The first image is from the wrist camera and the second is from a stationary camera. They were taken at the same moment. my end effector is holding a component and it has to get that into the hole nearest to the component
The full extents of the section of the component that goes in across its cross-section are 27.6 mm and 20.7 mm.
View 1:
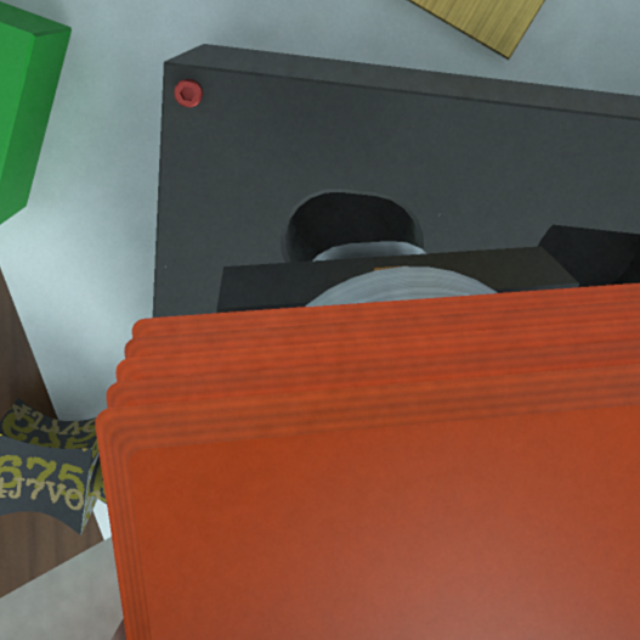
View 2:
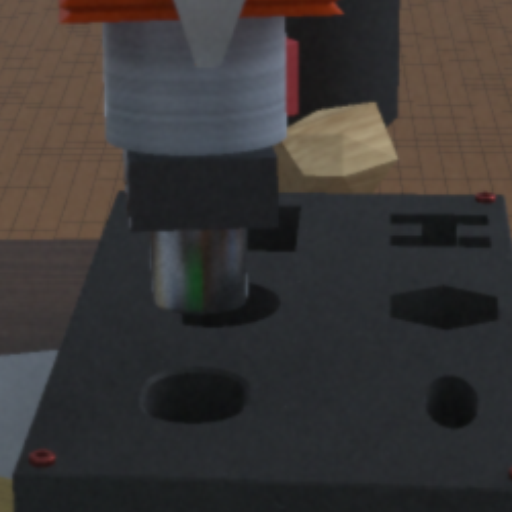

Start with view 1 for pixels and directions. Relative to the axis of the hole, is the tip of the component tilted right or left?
Left
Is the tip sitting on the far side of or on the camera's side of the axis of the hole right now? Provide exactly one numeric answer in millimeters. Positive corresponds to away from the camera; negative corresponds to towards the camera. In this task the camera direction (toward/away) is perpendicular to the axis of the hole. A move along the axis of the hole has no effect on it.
+1.7
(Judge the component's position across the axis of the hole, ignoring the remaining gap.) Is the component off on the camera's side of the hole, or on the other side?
the other side
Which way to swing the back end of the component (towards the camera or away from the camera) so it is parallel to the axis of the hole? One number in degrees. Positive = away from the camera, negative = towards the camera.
0
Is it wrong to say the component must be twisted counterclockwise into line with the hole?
Yes
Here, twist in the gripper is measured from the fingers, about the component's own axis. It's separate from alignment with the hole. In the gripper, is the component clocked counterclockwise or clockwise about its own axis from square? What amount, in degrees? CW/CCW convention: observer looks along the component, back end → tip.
Clockwise, 2°
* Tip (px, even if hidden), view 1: (369, 291)
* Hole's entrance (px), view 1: (352, 244)
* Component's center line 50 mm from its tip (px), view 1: (422, 457)
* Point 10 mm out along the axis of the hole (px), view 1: (353, 261)
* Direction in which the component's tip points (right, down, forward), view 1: [-0.12, -0.28, 0.95]
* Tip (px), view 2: (199, 297)
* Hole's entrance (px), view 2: (194, 394)
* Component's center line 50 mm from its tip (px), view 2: (194, 73)
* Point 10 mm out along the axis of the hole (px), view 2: (194, 352)
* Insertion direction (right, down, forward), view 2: [0.04, 0.96, 0.29]
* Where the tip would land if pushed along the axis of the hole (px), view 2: (201, 388)
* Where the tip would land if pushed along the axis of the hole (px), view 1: (366, 250)
